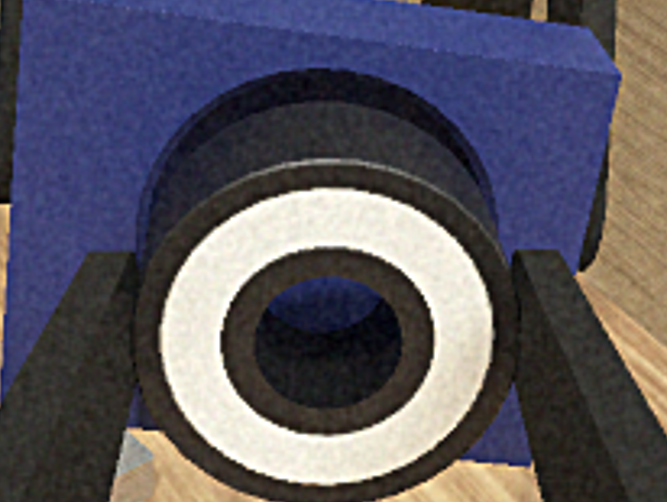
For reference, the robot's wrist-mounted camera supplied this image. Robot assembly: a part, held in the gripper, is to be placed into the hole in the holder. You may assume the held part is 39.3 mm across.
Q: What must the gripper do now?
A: It's lined up and straight, so slide it straight in.

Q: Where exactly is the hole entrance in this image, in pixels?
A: [318, 243]

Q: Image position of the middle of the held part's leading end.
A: [321, 271]

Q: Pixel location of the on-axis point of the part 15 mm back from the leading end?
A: [327, 332]

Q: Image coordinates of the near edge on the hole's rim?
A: [304, 79]

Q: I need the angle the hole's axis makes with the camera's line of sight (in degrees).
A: 24°

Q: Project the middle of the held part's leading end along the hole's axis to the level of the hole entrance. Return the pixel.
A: [319, 243]

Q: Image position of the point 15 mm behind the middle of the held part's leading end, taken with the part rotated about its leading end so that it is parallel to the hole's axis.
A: [327, 333]

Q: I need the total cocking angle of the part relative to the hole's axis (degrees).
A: 0°
